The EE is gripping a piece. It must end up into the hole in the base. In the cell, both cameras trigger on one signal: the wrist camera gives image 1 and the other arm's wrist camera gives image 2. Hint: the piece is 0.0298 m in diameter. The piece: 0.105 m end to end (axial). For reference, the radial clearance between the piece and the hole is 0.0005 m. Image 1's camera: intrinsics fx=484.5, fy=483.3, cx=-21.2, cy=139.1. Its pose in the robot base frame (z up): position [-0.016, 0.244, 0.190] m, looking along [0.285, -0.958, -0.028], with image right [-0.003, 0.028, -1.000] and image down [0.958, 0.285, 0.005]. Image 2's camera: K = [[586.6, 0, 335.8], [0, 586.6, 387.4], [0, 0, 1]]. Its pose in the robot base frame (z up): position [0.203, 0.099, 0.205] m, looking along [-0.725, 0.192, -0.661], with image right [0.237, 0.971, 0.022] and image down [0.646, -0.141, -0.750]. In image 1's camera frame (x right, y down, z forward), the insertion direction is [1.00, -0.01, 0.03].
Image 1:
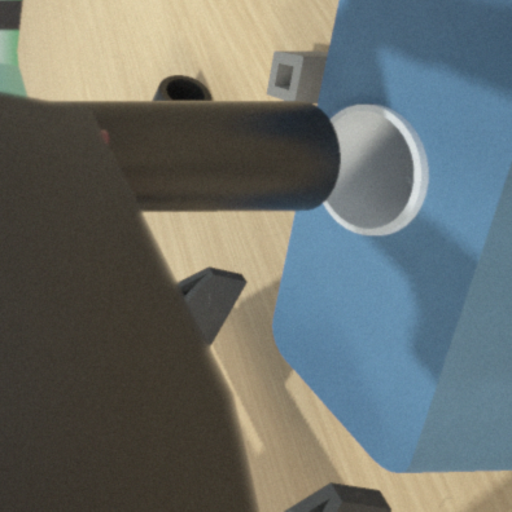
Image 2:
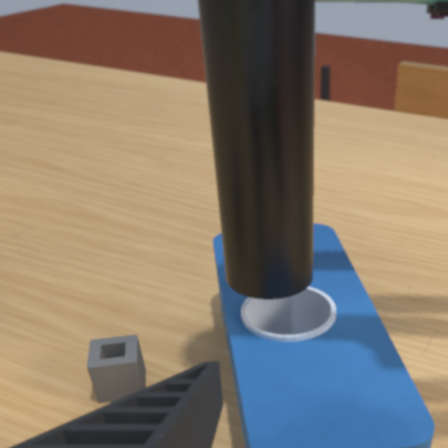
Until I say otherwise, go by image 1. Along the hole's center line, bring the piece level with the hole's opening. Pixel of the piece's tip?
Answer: (345, 155)
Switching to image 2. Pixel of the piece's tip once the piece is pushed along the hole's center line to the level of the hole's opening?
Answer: (271, 308)
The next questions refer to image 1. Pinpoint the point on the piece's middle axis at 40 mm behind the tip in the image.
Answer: (152, 156)
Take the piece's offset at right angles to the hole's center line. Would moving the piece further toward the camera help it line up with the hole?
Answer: Yes
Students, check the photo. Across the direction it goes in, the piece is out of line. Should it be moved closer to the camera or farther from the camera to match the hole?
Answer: Closer
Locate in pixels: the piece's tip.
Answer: (297, 155)
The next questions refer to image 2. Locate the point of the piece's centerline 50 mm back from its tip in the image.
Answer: (262, 123)
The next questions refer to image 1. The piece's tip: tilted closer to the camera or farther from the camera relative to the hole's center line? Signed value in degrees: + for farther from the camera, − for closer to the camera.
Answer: 1
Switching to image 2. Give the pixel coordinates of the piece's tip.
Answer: (269, 276)
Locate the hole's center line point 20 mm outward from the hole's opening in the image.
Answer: (286, 259)
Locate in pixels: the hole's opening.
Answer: (288, 309)
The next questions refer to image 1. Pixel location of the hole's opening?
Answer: (360, 169)
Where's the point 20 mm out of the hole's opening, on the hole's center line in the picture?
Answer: (285, 169)
